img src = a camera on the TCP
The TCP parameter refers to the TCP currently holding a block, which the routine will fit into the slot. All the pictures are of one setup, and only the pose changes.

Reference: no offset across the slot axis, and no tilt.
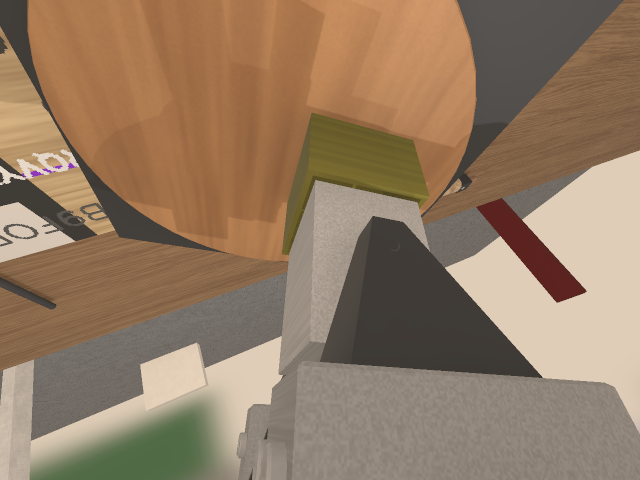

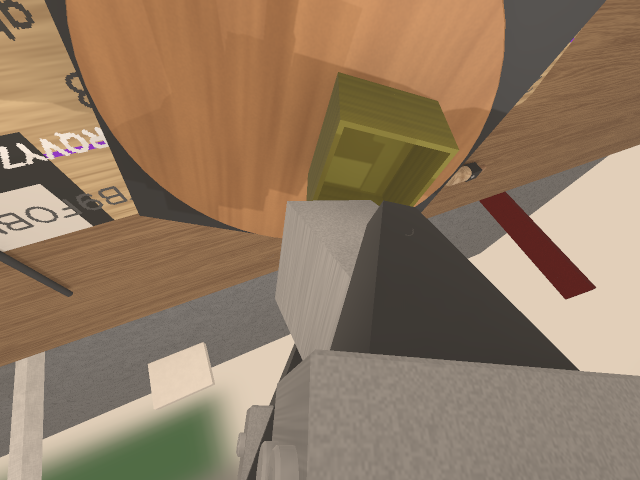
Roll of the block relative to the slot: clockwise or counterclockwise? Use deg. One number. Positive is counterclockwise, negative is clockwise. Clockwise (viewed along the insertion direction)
-1
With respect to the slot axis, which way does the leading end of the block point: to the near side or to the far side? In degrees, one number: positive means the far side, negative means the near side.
18
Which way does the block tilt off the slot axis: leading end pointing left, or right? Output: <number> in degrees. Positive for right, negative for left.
-28
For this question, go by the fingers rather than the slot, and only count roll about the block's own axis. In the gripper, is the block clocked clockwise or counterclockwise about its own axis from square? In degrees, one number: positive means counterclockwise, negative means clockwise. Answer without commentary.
-5
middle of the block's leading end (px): (321, 250)

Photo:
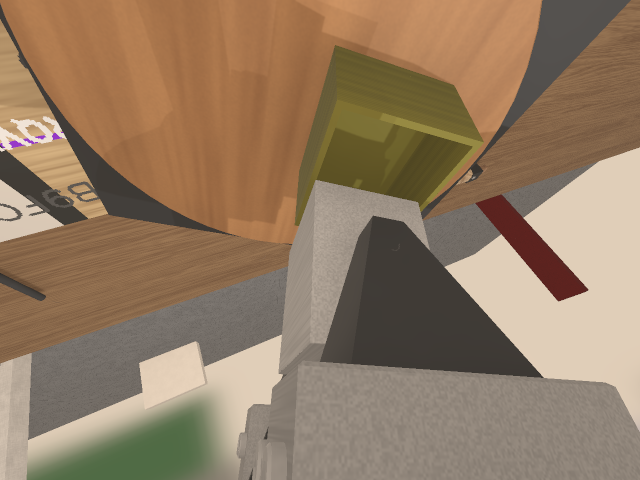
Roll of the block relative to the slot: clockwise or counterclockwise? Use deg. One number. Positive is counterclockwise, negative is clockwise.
0
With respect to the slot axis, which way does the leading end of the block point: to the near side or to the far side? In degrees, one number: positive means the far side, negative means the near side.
0
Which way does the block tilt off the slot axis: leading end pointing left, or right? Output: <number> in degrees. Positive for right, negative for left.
0
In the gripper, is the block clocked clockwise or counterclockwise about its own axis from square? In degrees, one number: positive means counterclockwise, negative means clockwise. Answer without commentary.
0
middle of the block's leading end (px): (345, 230)

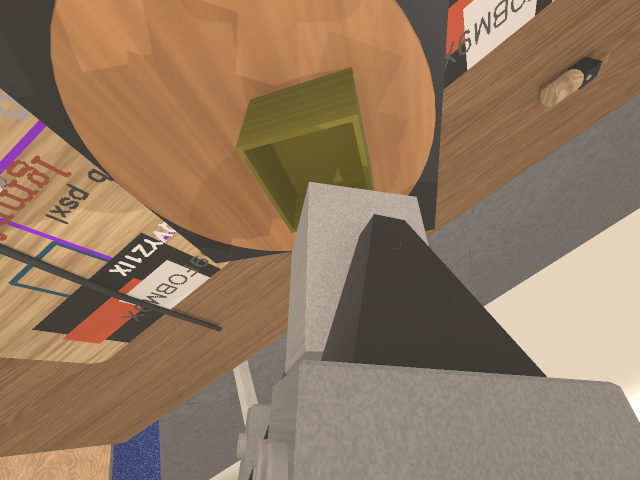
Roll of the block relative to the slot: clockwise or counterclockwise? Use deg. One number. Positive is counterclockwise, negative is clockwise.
-29
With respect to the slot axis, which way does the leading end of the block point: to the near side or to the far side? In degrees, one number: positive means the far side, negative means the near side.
-3
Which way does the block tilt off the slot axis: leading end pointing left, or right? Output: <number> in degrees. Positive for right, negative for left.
-1
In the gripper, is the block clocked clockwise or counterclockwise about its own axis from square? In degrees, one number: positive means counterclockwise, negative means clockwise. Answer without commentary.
4
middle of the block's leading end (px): (345, 228)
